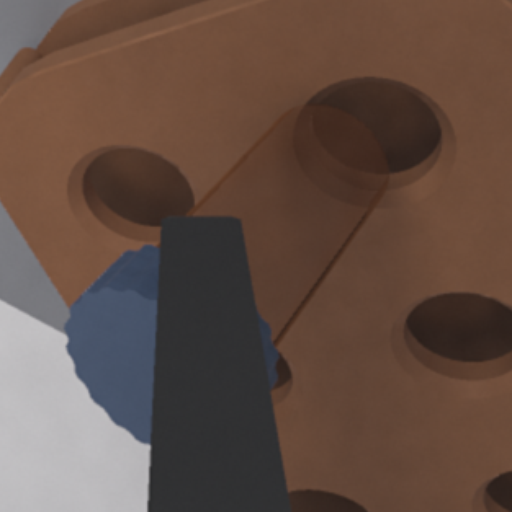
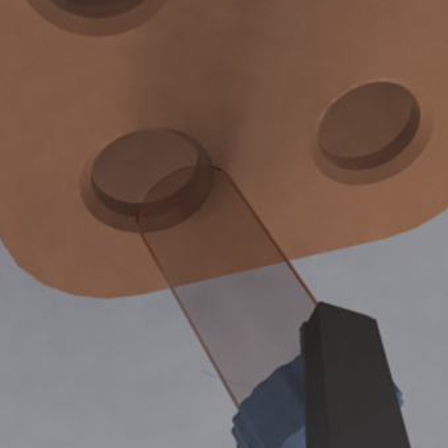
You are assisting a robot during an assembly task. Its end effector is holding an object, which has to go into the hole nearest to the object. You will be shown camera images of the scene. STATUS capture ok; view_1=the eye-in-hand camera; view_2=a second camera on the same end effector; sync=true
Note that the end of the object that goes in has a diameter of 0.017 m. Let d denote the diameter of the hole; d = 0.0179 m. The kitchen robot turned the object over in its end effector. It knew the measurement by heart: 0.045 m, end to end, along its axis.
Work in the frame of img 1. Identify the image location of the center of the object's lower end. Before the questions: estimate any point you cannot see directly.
[330, 157]

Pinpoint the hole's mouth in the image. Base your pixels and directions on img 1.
[373, 145]

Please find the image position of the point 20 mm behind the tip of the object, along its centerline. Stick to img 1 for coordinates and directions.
[262, 239]

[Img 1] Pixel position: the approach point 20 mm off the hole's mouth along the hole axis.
[359, 240]

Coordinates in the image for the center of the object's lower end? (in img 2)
[183, 202]

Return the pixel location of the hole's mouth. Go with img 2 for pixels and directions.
[148, 182]

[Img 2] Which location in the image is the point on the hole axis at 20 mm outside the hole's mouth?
[166, 269]

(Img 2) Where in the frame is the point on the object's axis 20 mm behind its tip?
[241, 294]

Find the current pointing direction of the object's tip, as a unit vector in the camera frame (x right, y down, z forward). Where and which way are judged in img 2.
[-0.47, -0.65, 0.60]

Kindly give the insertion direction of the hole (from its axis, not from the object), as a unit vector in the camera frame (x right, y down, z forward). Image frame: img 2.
[-0.22, -0.62, 0.76]

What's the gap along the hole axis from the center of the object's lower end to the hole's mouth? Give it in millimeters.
4.0 mm

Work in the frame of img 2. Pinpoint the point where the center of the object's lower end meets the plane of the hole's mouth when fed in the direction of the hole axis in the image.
[179, 186]

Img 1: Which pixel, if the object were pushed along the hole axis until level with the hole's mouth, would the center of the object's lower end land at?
[333, 140]

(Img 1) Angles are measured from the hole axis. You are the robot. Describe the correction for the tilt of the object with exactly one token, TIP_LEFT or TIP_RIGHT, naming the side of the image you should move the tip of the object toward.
TIP_LEFT

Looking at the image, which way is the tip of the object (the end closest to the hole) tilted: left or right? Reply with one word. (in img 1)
right

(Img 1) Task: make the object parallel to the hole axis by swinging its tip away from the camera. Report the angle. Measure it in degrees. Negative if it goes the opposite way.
-0.8

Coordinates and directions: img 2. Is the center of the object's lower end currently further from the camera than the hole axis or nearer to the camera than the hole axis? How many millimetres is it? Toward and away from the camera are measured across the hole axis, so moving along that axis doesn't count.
2.3 mm further

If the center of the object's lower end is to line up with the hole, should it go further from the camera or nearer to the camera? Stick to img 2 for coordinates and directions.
Nearer
